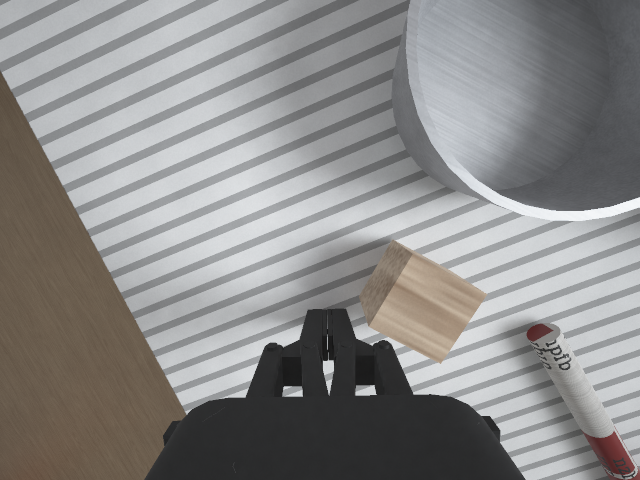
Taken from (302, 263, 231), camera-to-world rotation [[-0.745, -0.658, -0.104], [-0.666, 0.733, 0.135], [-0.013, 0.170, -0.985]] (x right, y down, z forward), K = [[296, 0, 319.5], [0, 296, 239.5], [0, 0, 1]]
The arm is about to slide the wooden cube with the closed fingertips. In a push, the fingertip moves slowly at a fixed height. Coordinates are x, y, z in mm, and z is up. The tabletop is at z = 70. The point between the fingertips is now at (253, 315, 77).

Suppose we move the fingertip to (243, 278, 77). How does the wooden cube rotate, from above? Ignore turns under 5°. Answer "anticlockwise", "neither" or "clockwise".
clockwise

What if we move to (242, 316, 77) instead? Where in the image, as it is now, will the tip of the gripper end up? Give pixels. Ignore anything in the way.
(339, 333)
